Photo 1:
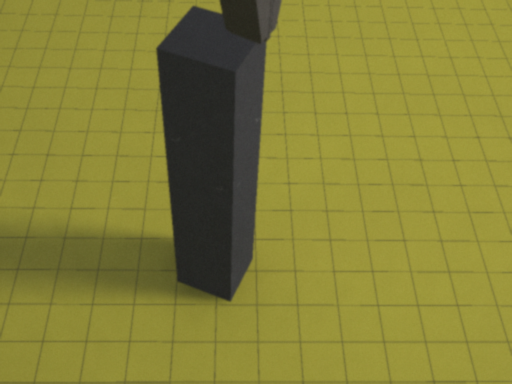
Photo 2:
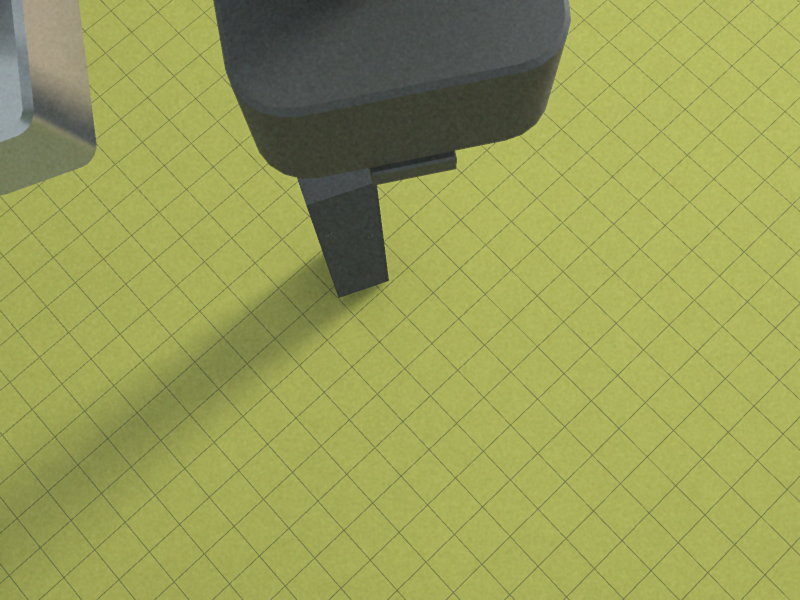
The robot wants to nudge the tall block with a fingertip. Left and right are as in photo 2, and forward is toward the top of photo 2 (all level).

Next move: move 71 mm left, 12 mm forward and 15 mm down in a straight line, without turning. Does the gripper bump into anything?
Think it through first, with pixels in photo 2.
Path of the gripper's tip: (383, 159) to (188, 146)
Height above the table: 141 mm to 125 mm
Nothing is in the way.
Answer: No
